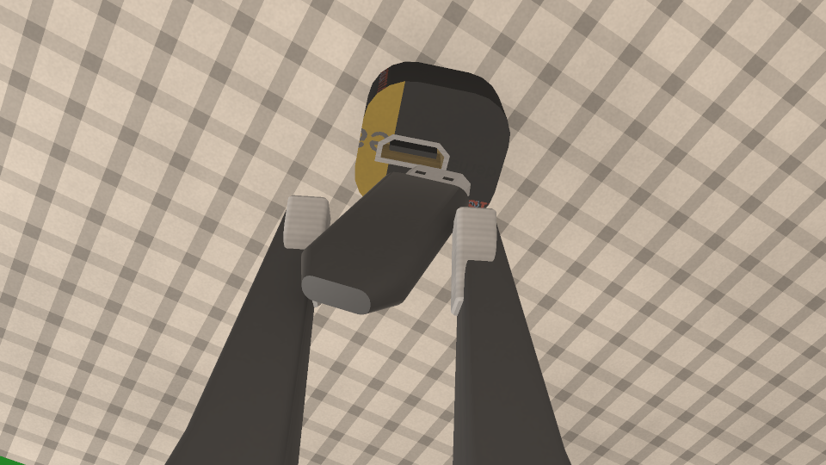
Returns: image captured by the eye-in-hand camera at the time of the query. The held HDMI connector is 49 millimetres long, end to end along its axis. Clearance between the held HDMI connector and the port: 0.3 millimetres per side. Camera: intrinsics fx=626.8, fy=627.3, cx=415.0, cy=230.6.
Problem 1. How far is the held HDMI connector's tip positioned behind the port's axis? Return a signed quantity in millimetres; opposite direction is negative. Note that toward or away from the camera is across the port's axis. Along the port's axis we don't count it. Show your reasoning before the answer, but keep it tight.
Leading end at (439, 178), port at (413, 153)
Gap along the axis ≈ 11.6 mm
Pushed straight in, it lands at (438, 156)
Its miss has a component of 4.6 px away from the viewer
Scale that way ≈ 3.99 px/mm
Offset = 4.6 / 3.99 = 1.2 mm
Answer: 1.2
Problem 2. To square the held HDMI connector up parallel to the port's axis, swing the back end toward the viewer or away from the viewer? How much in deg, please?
3° away
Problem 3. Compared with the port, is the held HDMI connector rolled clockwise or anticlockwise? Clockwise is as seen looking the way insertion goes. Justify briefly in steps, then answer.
Across its leading end, its midline runs from (409, 171) to (470, 185)
Matched to the port, that would run from (410, 167) to (470, 189)
So it's rolled about 7° anticlockwise
Answer: anticlockwise
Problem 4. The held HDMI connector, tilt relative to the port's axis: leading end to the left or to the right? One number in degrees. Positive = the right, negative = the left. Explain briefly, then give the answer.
Leading end at (439, 178)
30 mm back along its center line: (385, 239)
If it were straight, that would be at (445, 251)
The difference has a component of 60.4 px to the left
At about 5.68 px/mm, that's 60.4 / 5.68 = 10.6 mm
Its back end leans asin(10.6 / 30) = 21° that way, so its leading end points to the right
Answer: 21
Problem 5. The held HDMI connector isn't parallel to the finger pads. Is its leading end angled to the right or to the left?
right
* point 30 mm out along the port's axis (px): (412, 214)
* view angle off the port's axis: 23°
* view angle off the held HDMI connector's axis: 29°
